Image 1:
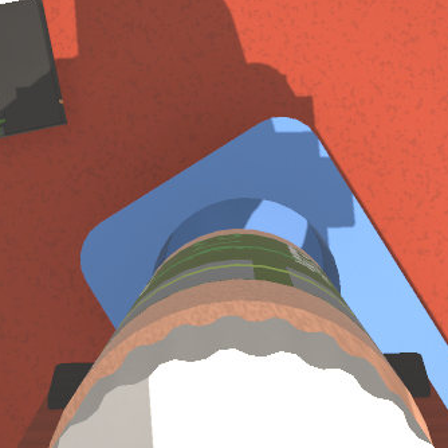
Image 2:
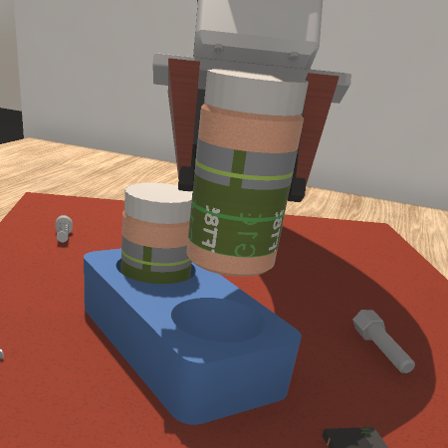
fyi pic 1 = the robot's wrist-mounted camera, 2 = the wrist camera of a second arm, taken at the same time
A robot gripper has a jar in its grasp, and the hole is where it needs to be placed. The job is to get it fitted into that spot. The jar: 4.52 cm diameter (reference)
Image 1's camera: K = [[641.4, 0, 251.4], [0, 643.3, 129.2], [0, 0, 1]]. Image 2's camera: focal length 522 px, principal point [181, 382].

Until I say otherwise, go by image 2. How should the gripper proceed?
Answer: It's lined up and straight, so slide it straight in.
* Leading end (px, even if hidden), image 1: [239, 331]
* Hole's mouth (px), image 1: [245, 293]
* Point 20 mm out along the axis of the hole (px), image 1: [247, 312]
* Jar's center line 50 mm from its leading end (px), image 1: [241, 432]
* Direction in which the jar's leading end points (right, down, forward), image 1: [-0.02, 0.03, 1.00]
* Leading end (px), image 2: [229, 260]
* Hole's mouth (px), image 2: [217, 318]
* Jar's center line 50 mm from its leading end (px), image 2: [245, 156]
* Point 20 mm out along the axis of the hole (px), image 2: [222, 284]
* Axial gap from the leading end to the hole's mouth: 33 mm
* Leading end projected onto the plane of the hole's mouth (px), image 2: [221, 318]
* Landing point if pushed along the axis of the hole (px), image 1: [238, 296]
